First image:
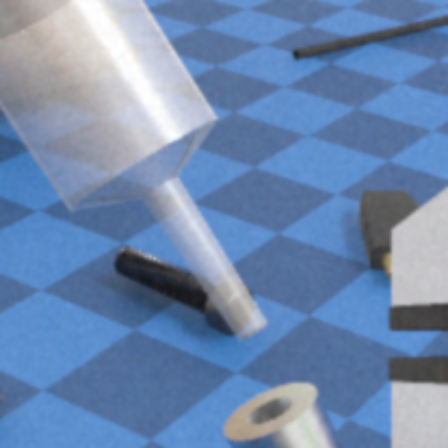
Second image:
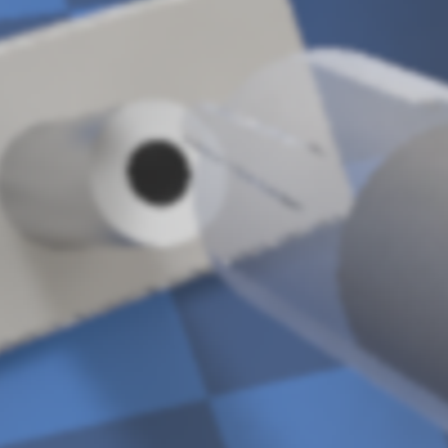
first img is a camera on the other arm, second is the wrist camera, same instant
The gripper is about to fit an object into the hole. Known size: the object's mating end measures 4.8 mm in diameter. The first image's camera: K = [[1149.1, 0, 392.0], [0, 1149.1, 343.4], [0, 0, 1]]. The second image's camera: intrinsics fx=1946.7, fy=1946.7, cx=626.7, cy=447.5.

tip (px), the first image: (253, 331)
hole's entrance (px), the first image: (270, 410)
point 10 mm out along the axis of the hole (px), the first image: (236, 342)
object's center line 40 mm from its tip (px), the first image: (59, 35)
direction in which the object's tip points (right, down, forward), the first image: [0.52, 0.83, 0.18]
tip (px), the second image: (202, 125)
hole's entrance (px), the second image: (159, 173)
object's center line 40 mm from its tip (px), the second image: (431, 241)
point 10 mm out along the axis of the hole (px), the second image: (205, 167)
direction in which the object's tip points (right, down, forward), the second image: [-0.55, -0.32, 0.77]
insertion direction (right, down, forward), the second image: [-0.58, -0.06, 0.81]
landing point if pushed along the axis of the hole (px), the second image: (150, 134)
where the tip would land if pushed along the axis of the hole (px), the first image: (290, 409)

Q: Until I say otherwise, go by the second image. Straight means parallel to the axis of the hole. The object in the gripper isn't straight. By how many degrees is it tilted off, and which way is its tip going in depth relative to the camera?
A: 3.6°, tip away from the camera

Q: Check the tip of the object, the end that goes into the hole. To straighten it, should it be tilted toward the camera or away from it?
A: Toward the camera

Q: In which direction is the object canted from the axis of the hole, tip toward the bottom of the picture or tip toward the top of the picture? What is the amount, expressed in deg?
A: up, 14.6°

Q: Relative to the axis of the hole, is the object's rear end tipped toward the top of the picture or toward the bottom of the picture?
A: down

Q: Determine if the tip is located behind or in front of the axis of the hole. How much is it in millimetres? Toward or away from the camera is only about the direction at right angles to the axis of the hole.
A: in front, 0.1 mm

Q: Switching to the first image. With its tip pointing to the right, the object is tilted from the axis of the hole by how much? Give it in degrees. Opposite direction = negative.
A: 7.3

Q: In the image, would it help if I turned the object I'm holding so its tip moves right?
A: No
